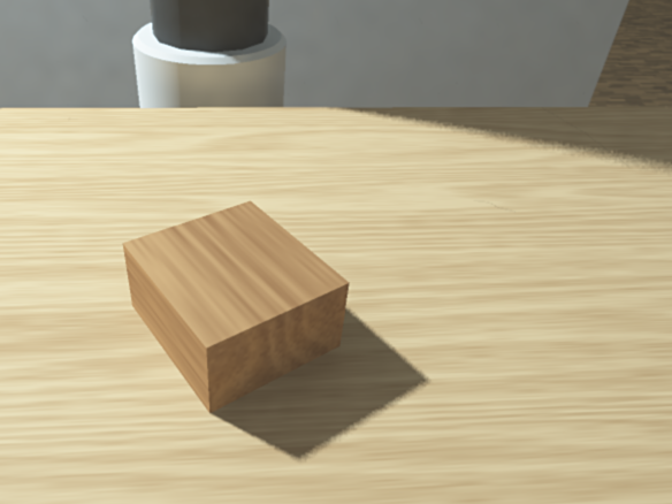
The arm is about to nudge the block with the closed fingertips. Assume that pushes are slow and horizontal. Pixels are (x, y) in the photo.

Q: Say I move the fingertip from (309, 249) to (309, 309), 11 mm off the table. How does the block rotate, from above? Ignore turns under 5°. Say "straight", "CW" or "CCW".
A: CW
